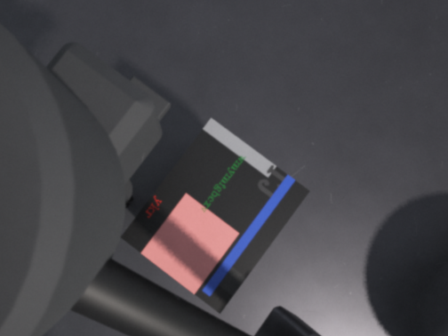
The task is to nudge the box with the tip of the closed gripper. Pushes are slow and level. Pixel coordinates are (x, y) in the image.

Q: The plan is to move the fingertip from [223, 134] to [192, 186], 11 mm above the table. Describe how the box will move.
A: It slides, and turns counterclockwise by about 20° (seen from above).
